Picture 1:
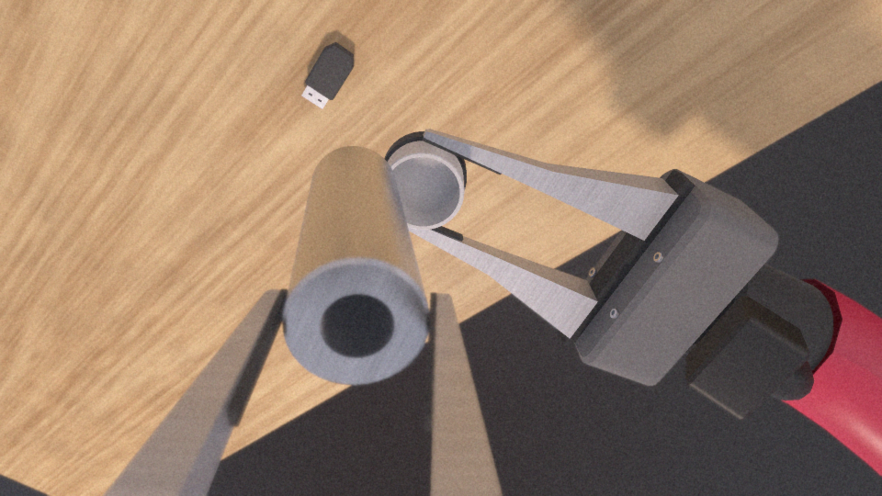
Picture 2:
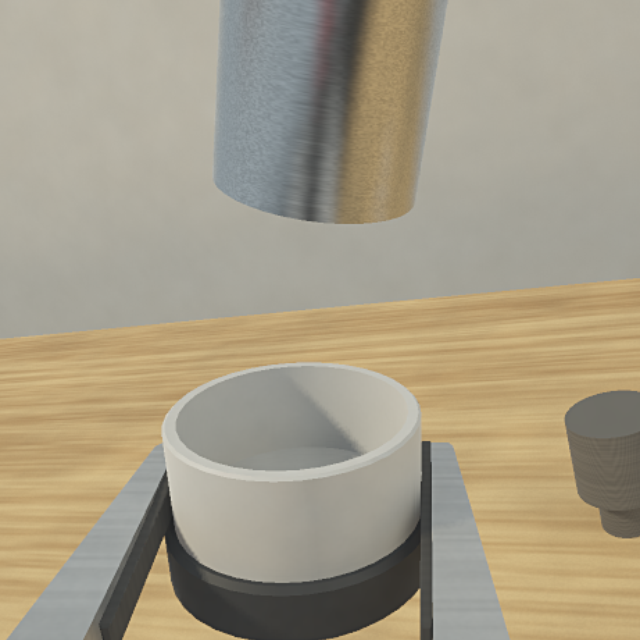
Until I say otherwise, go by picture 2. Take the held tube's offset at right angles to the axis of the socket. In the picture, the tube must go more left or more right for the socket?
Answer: More left

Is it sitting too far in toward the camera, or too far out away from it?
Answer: Too far out away from it

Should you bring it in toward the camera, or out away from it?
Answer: In toward the camera

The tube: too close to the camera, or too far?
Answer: Too far

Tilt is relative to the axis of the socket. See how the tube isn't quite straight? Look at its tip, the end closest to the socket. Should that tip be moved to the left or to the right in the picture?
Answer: Right

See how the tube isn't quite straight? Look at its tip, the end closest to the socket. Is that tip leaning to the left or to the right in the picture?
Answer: Left

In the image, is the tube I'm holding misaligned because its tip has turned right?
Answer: No

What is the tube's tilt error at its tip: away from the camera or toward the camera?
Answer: The tip is off by 7° away from the camera.
